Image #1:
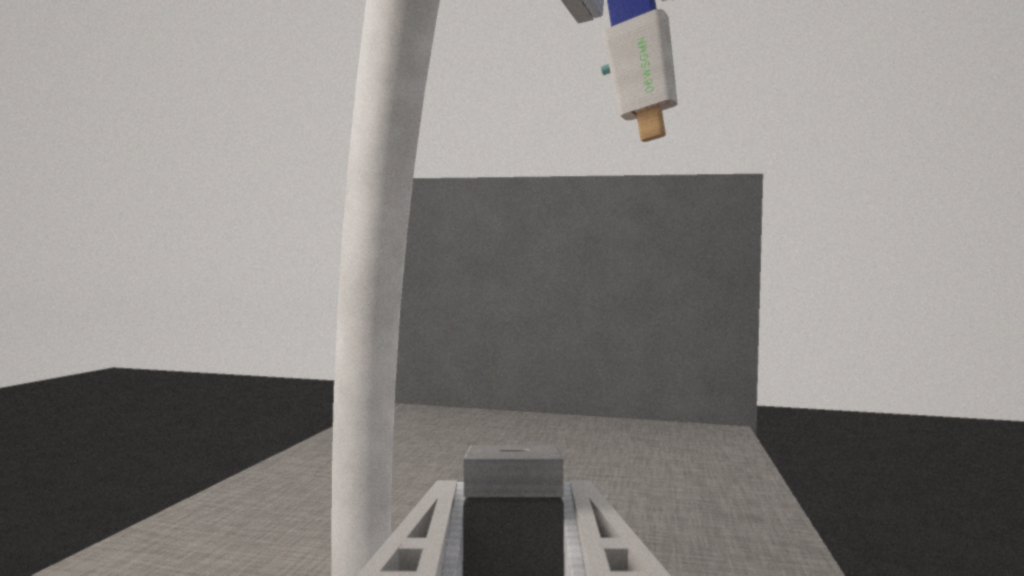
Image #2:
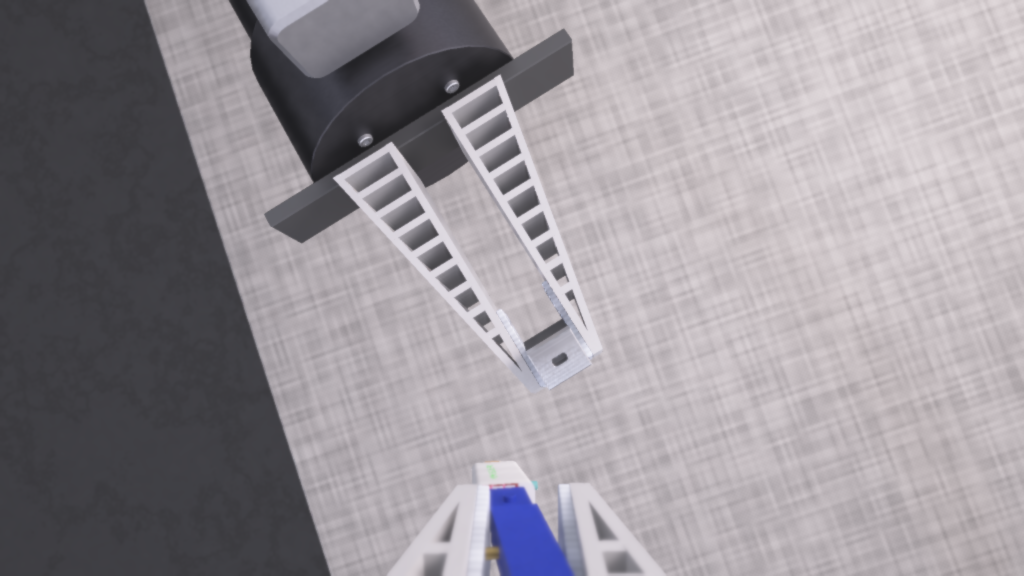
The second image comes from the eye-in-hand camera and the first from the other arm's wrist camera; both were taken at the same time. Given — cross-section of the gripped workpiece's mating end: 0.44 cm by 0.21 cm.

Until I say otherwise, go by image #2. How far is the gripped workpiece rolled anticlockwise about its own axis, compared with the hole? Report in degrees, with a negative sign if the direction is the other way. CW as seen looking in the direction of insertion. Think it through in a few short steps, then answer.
Across its tip, its midline runs from [482, 466] to [501, 465]
Matched to the hole, that would run from [483, 471] to [500, 460]
So it's rolled about 31° clockwise
Answer: -31

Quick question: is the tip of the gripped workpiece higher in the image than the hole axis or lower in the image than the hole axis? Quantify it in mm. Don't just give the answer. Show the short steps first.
Tip at [492, 465], hole at [559, 359]
Gap along the axis ≈ 53.6 mm
Pushed straight in, it lands at [491, 402]
Its miss has a component of 42.7 px toward the bottom of the picture
Scale that way ≈ 3.23 px/mm
Offset = 42.7 / 3.23 = 13.2 mm
Answer: lower, 13.2 mm

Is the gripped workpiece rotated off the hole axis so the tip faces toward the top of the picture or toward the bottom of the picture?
down
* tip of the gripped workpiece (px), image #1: [653, 138]
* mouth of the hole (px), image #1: [513, 450]
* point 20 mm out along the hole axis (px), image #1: [513, 329]
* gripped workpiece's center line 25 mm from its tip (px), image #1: [631, 5]
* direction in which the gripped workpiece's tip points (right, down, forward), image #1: [0.13, 0.98, -0.12]
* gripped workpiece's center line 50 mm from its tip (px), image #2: [530, 566]
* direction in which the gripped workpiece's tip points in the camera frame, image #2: [-0.14, 0.00, 0.99]
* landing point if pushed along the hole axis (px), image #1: [661, 449]

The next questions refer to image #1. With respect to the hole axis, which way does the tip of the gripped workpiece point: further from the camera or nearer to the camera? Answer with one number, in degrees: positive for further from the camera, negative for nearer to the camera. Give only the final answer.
1
